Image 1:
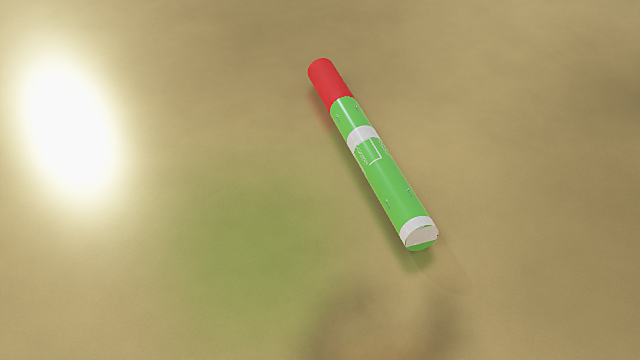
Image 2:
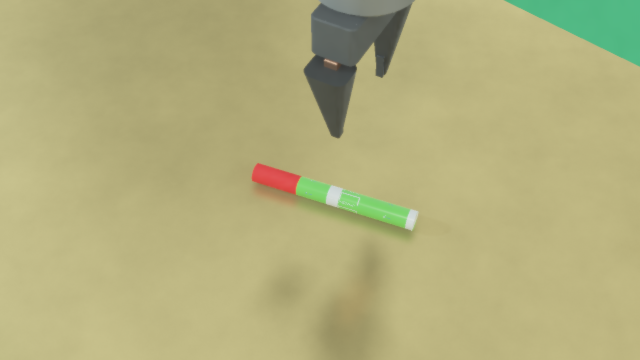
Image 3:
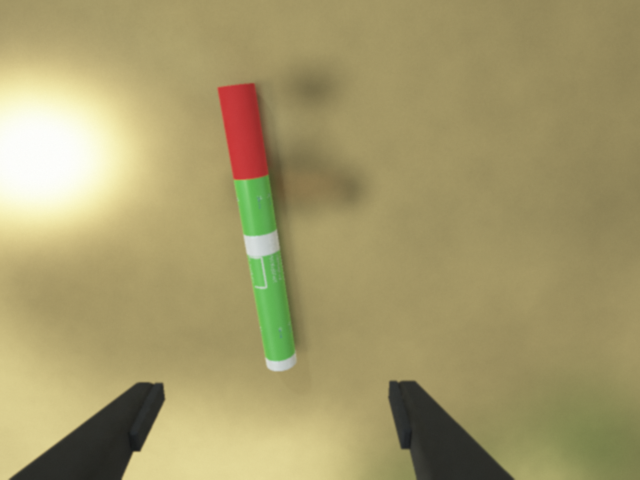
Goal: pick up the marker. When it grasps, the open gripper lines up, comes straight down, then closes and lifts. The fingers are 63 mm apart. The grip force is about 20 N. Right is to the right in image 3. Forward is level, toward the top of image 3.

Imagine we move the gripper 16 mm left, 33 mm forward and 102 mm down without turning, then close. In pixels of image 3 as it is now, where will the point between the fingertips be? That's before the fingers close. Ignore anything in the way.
(257, 197)

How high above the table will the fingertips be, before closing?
6 mm

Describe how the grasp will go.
It's held firmly, and lifts cleanly.

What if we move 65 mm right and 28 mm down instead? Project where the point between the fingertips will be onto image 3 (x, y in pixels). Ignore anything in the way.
(471, 336)

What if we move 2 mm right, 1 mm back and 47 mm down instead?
(291, 315)

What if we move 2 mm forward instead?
(276, 383)

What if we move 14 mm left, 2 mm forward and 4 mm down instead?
(228, 374)
